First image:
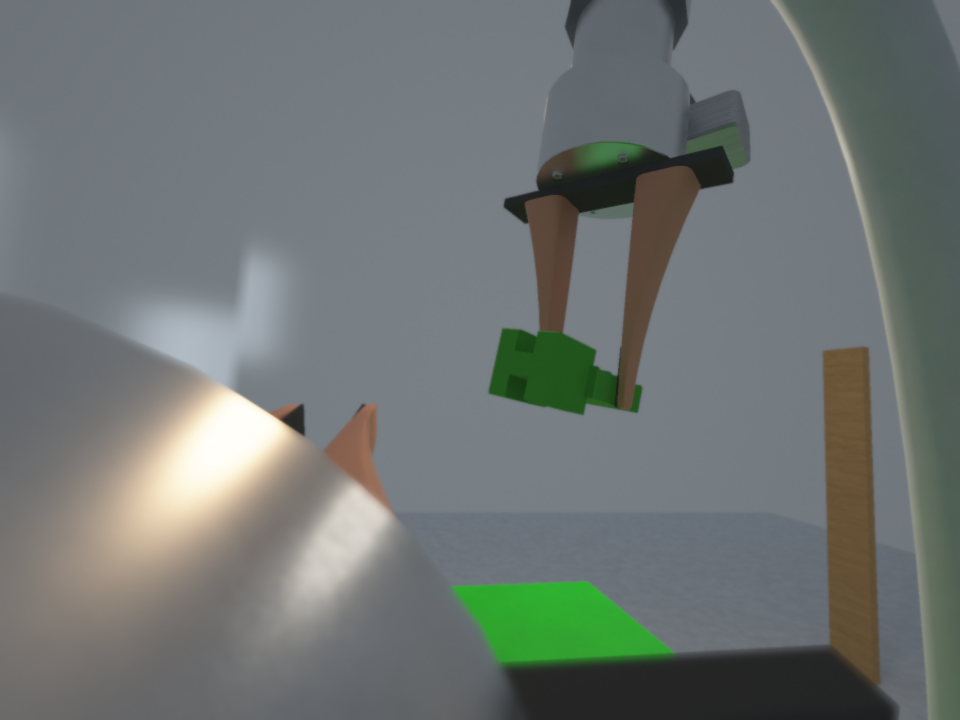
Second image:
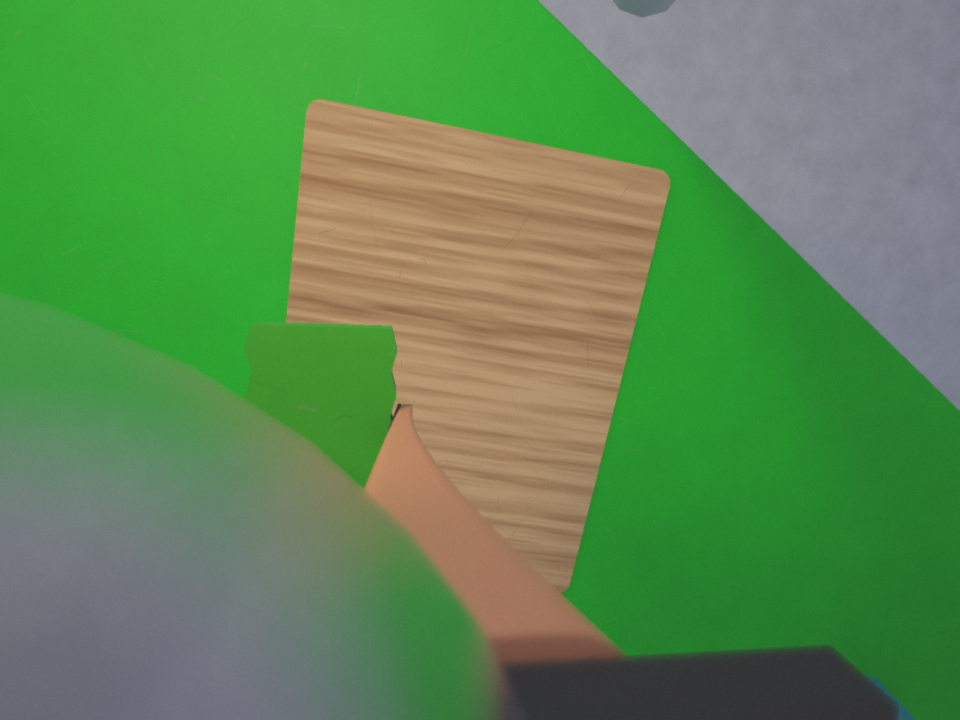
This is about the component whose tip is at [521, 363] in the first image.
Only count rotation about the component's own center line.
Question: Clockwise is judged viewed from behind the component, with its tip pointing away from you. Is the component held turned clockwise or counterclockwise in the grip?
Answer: Counterclockwise
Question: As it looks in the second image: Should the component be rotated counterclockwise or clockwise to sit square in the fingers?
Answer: Clockwise
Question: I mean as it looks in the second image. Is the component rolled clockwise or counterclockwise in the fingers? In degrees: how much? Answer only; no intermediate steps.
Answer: 6° counterclockwise
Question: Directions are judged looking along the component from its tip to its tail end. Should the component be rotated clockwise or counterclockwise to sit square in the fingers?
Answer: Counterclockwise
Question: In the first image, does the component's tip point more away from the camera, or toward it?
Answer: Toward
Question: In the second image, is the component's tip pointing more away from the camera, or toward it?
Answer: Away
